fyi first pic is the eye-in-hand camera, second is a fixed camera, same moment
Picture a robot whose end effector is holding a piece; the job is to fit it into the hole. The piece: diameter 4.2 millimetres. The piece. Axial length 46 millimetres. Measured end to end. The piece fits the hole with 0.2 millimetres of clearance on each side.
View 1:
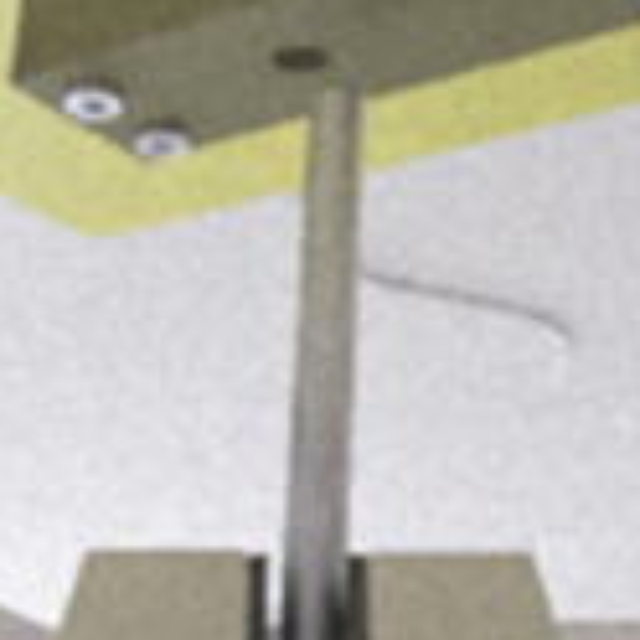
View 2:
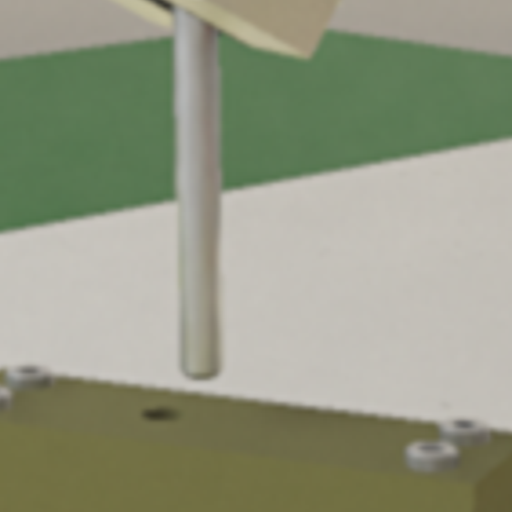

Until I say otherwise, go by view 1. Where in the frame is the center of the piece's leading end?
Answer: (338, 91)

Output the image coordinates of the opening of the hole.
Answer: (300, 59)

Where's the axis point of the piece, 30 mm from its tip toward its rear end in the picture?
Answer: (316, 533)

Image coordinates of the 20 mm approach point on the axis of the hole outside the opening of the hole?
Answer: (296, 317)

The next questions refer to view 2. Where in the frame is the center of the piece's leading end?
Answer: (202, 376)

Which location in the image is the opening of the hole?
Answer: (163, 414)

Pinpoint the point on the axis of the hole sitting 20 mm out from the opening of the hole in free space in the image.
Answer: (164, 210)

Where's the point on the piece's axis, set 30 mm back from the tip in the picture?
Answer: (196, 62)

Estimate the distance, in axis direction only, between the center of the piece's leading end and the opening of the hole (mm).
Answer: 4.1 mm

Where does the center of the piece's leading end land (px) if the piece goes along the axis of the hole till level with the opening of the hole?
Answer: (202, 417)

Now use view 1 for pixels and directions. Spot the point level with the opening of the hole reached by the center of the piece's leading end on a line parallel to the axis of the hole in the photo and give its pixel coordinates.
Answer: (338, 43)

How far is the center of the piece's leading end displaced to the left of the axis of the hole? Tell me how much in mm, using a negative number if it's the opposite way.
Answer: -2.9

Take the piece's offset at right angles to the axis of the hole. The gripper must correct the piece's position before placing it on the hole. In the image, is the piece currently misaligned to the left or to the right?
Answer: To the right

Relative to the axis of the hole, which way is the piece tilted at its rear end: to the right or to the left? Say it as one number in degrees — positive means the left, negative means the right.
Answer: 2.8

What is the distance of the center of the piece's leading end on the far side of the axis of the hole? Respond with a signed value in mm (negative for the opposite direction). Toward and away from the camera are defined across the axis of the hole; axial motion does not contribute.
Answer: -2.5

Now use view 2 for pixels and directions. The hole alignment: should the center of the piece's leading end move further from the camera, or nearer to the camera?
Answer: Further

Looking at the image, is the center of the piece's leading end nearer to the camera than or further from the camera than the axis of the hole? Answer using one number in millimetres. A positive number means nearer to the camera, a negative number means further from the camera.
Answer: 1.1
